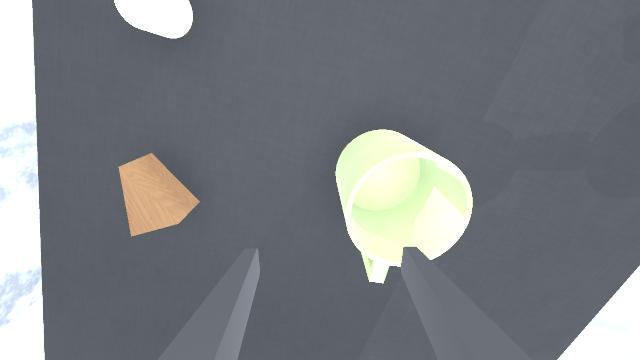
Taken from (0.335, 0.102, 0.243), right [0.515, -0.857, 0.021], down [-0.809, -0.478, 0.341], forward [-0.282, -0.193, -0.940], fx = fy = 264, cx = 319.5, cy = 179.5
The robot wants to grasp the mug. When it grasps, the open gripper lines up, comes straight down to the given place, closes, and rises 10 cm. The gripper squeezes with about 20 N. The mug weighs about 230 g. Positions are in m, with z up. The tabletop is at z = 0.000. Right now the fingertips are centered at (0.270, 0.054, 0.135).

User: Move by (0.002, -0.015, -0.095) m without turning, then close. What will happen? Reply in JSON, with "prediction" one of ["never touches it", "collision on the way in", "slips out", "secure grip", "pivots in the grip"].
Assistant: {"prediction": "secure grip"}
